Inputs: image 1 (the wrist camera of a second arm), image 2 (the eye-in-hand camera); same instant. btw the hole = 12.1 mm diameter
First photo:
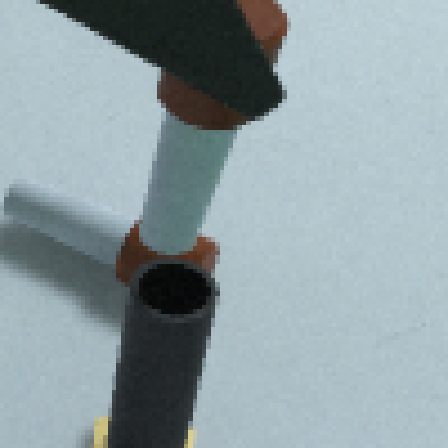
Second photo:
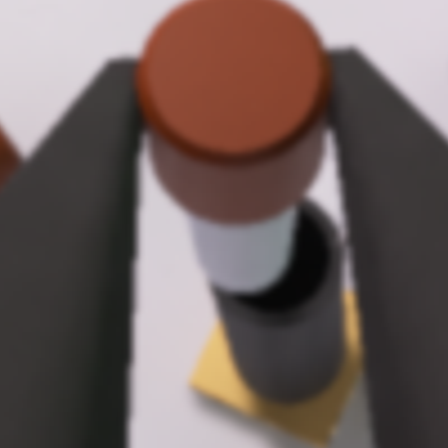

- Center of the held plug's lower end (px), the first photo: x=167, y=234
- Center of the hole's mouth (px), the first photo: x=173, y=289
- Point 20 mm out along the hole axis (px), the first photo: x=189, y=205
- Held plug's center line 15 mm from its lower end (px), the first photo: x=186, y=169
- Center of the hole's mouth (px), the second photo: x=274, y=257
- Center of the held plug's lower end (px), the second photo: x=241, y=246
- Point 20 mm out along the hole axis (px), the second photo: x=267, y=210
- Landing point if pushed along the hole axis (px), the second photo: x=247, y=270
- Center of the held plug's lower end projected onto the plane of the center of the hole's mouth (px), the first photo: x=159, y=279
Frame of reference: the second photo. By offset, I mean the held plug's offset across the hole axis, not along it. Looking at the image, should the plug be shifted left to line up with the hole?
No
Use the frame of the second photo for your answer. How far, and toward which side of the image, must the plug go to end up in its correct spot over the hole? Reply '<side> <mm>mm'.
right 2.9mm
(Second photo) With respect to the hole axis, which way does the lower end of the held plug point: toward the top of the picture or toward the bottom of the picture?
Down
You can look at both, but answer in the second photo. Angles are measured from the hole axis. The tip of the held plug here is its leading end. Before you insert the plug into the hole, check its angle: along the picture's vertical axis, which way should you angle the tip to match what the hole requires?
Up
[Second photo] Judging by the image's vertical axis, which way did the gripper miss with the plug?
Down
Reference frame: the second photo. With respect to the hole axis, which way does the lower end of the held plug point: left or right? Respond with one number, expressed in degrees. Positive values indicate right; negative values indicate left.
-2
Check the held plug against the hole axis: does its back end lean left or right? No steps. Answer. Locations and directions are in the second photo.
Right
